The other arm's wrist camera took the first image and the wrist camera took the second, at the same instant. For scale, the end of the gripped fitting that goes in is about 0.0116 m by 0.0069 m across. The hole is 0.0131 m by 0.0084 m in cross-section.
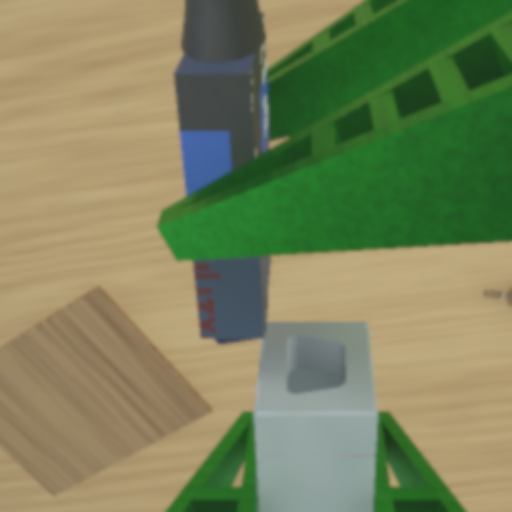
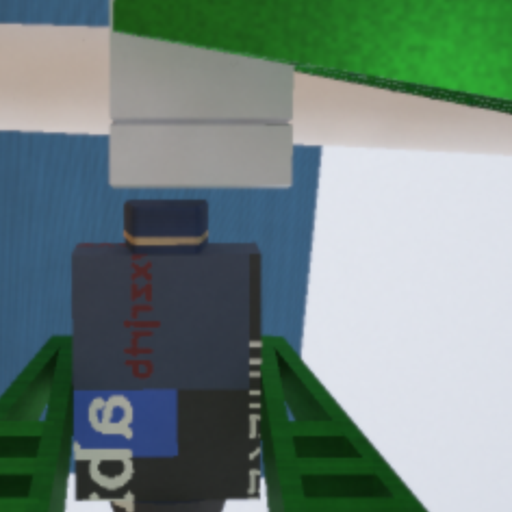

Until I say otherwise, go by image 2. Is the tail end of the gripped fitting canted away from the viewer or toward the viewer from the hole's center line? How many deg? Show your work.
Leading end at [166, 203]
30 mm back along its center line: [167, 418]
If it were straight, that would be at [165, 419]
The difference has a component of 0.5 px away from the viewer
At about 2.79 px/mm, that's 0.5 / 2.79 = 0.2 mm
Its tail end leans asin(0.2 / 30) = 0° that way
So: 0°
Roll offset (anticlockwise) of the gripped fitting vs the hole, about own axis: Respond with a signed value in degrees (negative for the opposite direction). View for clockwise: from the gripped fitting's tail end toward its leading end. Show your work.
Across its leading end, its midline runs from [125, 203] to [206, 203]
Matched to the hole, that would run from [125, 203] to [206, 203]
So it's rolled about 0°
So: 0
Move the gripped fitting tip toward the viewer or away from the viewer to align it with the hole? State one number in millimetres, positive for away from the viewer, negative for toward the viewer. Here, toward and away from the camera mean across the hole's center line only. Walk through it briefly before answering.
Image 2: leading end at [166, 203], hole at [198, 179]
Image 1: leading end at [242, 320], hole at [315, 363]
Let g be the gap along the axis, d the offset away from image 2's camera, and s the offset to the right in image 2
s ≈ -4.1 mm
In image 2 it looks 3.2 mm out along the axis: 0.99 g - 0.12 d = 3.2
In image 1 it looks -10.3 mm across the axis (right is positive): -1.0 d + 0.02 s = -10.3
Solving: g = 4.5 mm, d = 10.2 mm
So: -10.2
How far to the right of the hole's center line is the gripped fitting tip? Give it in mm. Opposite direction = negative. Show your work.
Leading end at [166, 203], hole at [198, 179]
Gap along the axis ≈ 4.5 mm
Pushed straight in, it lands at [166, 170]
Its miss has a component of 32.2 px to the left
Scale that way ≈ 7.8 px/mm
Offset = 32.2 / 7.8 = 4.1 mm
So: -4.1
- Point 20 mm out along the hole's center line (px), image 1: [315, 238]
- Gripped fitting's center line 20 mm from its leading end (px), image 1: [234, 193]
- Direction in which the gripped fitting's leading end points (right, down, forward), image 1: [0.01, 0.85, 0.52]
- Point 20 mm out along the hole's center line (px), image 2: [197, 339]
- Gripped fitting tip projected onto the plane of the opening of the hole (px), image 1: [244, 346]
